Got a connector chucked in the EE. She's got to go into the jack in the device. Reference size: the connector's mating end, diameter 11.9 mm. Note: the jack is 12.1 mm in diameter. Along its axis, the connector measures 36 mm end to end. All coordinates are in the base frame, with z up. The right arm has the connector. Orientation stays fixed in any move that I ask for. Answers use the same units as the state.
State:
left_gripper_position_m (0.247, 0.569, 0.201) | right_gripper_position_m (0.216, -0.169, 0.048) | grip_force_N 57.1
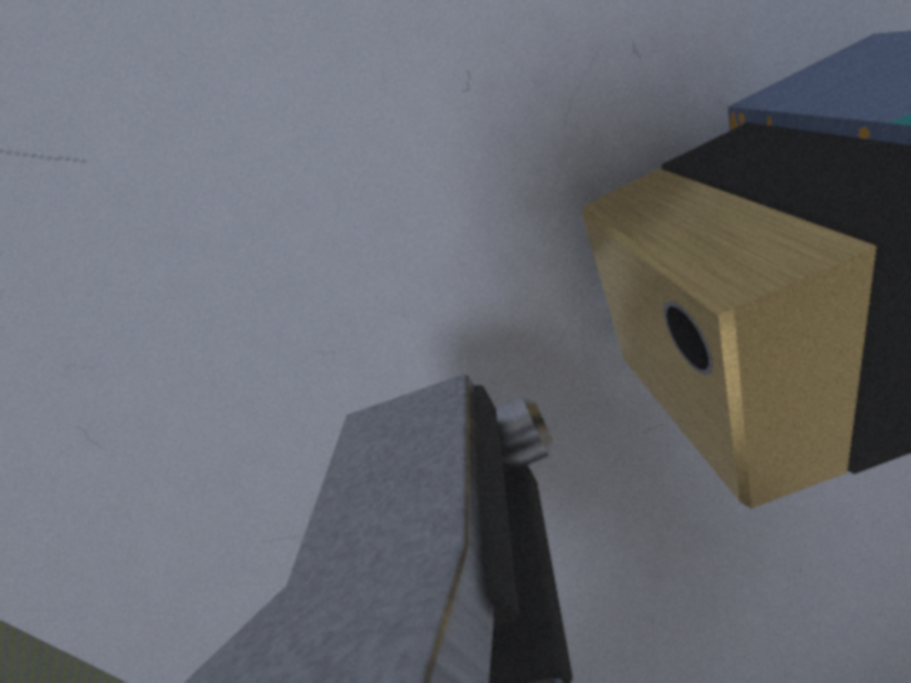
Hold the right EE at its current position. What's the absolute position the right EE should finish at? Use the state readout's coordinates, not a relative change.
(0.216, -0.169, 0.048)

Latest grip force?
57.1 N
